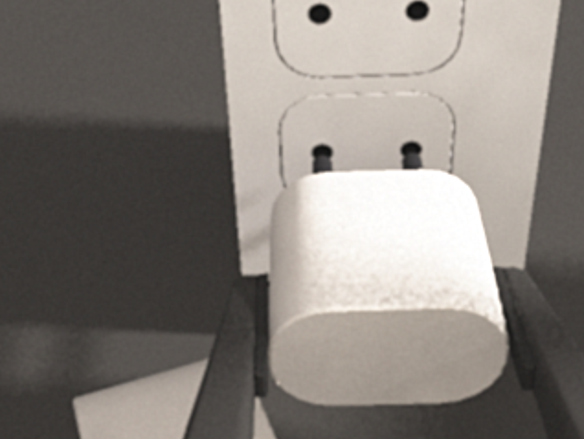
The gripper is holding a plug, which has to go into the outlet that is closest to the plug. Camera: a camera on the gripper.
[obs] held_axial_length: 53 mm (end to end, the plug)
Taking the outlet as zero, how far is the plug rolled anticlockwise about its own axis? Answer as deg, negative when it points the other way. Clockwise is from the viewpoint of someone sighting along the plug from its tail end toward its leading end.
0

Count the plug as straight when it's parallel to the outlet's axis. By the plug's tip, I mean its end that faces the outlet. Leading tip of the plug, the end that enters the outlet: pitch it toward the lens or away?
Away

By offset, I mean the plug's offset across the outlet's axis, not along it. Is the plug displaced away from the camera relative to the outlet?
Yes

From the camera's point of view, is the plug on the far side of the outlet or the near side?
The far side

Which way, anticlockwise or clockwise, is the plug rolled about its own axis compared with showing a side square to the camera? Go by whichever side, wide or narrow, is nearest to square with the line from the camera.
clockwise

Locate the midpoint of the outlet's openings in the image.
[366, 151]

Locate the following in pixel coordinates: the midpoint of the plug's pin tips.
[366, 160]

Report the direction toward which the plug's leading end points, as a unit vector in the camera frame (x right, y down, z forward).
[0.00, -0.58, 0.82]

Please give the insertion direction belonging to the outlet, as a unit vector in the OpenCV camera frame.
[-0.01, -0.55, 0.83]

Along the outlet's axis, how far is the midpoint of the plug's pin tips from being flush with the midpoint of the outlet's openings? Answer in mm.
1.8 mm

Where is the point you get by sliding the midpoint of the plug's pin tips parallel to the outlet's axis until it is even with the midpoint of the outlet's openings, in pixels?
[366, 155]

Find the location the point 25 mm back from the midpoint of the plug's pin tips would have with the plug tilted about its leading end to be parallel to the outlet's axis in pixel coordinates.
[376, 239]

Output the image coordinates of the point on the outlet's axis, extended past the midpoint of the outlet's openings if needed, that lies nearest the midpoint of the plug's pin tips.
[367, 156]

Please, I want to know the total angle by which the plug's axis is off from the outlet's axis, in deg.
2
